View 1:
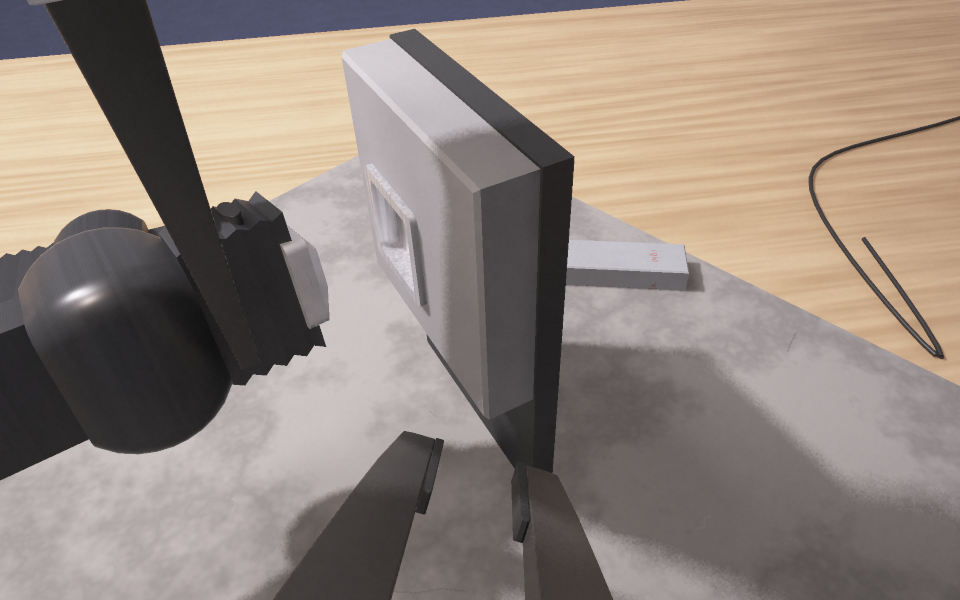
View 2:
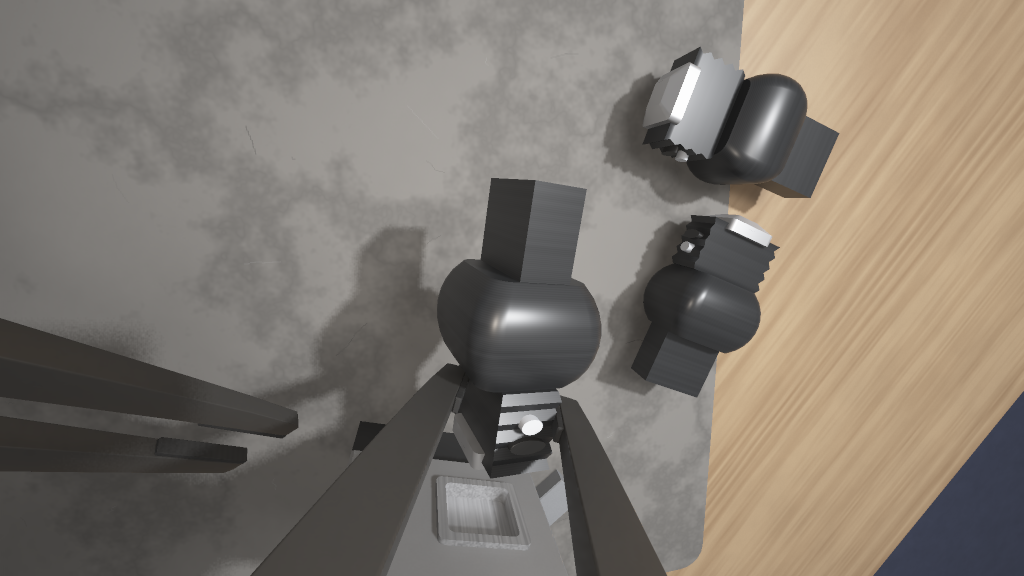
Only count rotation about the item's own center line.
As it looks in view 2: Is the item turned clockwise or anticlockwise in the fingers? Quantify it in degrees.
Anticlockwise, 26.6°
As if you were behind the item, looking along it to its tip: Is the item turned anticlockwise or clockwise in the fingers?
Anticlockwise
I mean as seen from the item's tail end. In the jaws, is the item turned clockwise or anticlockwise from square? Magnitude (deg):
Anticlockwise, 26.6°
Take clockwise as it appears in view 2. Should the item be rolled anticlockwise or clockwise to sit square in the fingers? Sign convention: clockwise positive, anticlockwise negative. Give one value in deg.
26.6
